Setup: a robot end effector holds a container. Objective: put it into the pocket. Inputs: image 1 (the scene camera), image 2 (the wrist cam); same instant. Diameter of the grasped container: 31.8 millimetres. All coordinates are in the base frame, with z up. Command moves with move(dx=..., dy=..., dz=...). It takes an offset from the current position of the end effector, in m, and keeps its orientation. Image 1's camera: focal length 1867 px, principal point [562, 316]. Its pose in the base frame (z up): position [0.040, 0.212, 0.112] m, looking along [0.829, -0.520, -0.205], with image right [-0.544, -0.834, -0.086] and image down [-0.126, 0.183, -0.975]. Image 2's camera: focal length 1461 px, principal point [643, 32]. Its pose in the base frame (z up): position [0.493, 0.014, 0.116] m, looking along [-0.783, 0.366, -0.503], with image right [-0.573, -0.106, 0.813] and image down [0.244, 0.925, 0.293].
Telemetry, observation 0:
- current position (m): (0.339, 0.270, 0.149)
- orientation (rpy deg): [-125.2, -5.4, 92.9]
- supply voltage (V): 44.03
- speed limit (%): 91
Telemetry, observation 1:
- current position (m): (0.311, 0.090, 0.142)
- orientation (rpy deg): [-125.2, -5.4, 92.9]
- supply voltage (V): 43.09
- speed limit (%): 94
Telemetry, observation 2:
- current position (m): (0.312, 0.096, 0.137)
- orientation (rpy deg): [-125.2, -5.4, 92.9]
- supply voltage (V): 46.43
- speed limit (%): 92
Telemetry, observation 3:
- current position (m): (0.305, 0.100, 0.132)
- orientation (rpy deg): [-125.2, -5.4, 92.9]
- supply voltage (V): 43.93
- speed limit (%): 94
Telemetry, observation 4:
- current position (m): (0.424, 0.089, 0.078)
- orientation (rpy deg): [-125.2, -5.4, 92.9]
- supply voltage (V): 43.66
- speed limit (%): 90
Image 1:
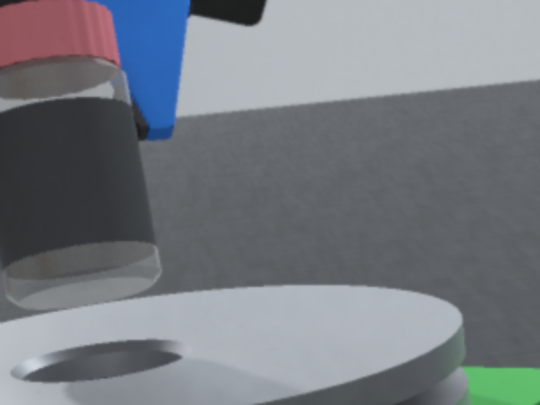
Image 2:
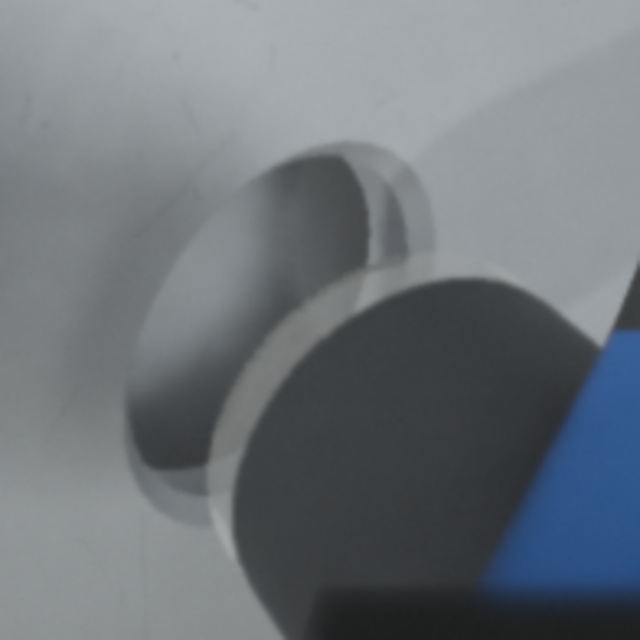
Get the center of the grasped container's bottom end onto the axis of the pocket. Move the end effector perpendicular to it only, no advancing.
move(dx=-0.003, dy=0.000, dz=0.000)
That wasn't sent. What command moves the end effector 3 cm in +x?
move(dx=0.030, dy=0.000, dz=0.000)
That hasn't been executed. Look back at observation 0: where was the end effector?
(0.339, 0.270, 0.149)
